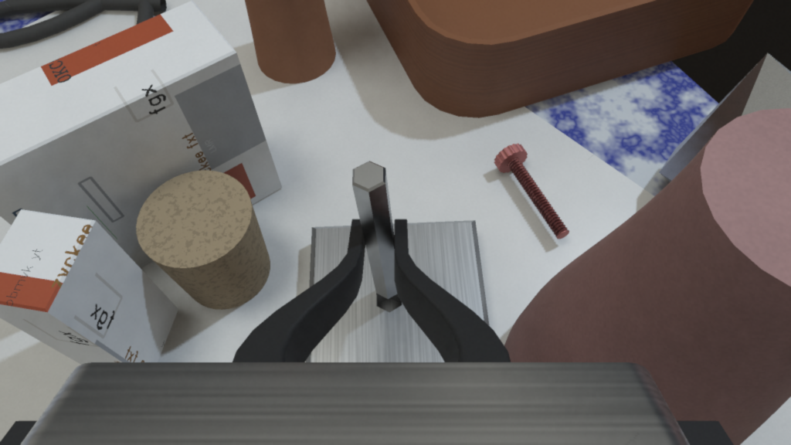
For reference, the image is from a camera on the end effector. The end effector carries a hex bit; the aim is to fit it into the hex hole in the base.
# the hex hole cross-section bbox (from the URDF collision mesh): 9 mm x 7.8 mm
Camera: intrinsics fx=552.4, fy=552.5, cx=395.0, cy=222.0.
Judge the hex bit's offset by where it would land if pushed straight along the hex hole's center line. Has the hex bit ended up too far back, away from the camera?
Yes
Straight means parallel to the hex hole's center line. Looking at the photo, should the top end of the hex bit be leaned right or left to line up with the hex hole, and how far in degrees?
Right, 3°
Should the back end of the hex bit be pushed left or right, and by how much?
Right, 3°
